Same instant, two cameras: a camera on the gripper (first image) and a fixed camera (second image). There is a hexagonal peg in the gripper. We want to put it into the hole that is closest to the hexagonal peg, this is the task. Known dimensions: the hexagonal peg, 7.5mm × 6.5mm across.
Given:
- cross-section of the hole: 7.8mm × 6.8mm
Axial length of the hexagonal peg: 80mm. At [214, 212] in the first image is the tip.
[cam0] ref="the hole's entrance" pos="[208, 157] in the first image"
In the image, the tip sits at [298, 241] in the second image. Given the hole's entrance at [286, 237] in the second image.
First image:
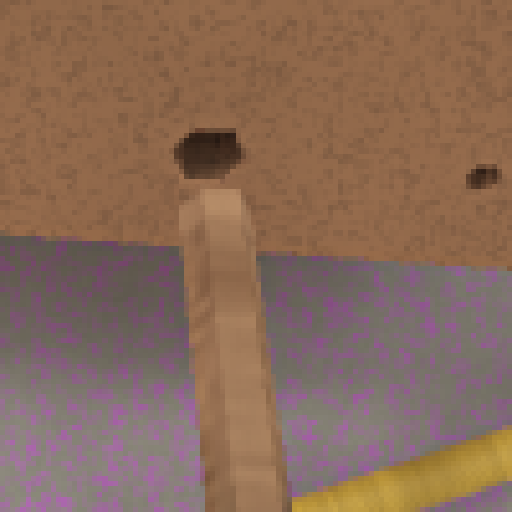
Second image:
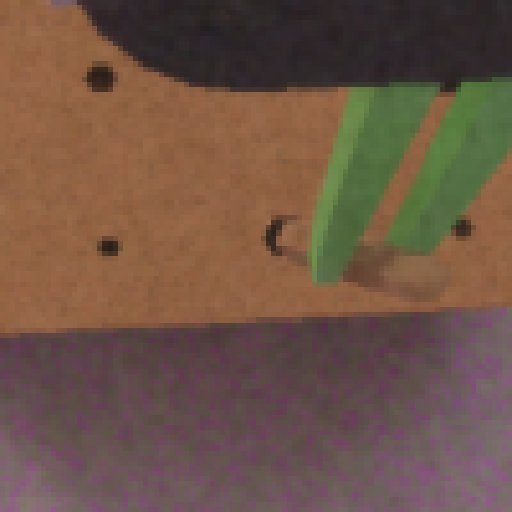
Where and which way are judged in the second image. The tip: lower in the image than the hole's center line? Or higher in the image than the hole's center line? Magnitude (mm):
0.1 mm lower
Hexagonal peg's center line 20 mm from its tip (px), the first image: [231, 355]
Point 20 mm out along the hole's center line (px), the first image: [223, 288]
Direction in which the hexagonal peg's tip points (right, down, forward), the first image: [0.03, -0.69, 0.72]
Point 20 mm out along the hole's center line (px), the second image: [313, 245]
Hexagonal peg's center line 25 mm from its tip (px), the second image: [333, 252]
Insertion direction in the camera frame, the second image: [-0.06, 0.02, 1.00]
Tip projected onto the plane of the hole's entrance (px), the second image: [286, 238]
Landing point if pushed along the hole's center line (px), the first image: [208, 158]

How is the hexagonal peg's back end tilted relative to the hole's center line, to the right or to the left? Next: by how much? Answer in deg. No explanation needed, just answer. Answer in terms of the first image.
0.1 deg left
